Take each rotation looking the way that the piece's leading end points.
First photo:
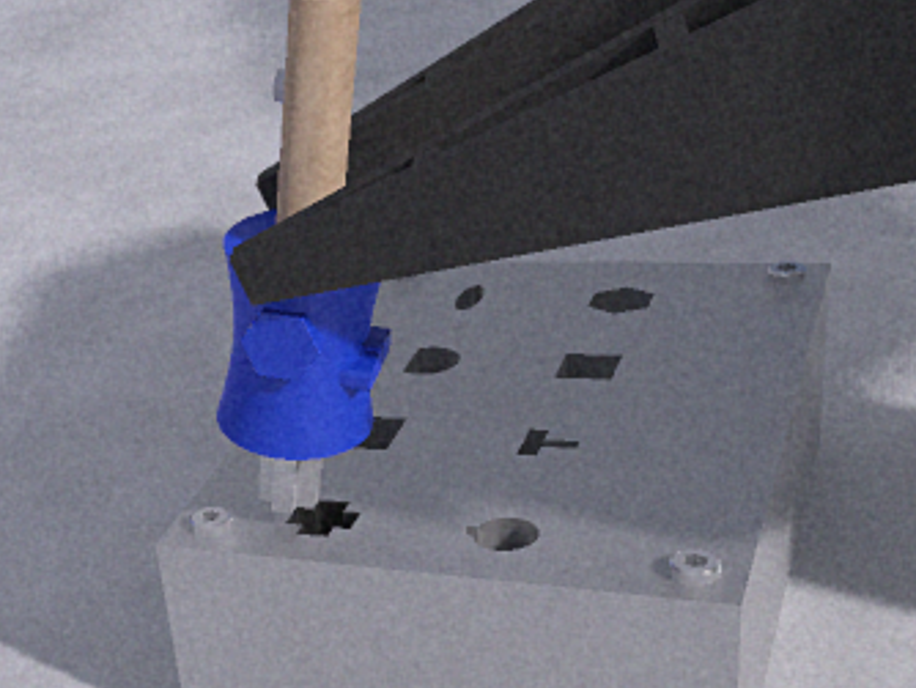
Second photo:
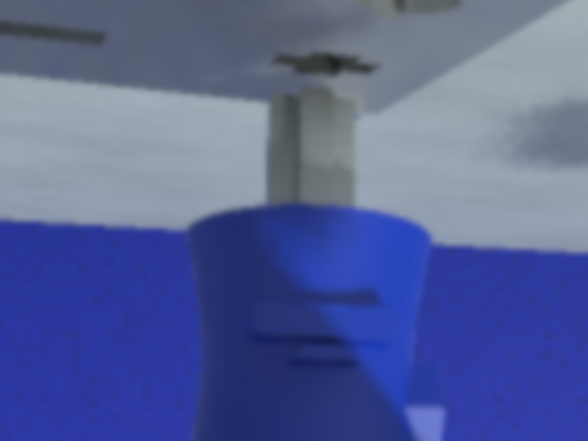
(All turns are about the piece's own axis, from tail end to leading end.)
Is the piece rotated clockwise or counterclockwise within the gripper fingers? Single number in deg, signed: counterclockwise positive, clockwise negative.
-8
